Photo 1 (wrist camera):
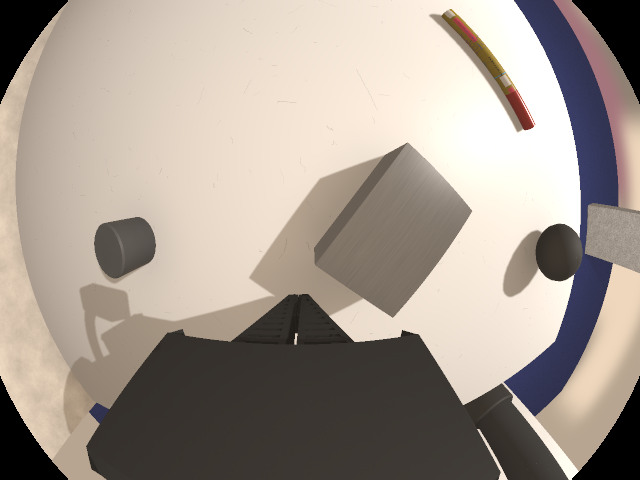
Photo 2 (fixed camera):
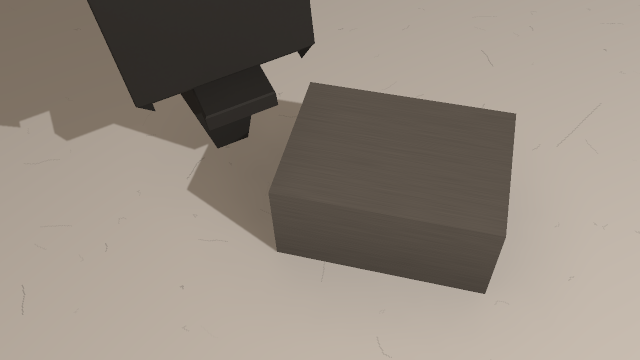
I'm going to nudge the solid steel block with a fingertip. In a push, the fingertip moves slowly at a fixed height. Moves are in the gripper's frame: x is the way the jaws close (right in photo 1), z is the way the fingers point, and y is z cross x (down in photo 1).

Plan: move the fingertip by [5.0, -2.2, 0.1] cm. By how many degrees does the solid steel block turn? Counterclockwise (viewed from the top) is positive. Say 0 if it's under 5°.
22

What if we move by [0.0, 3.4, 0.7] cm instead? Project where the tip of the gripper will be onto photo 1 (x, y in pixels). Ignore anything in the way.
[302, 334]
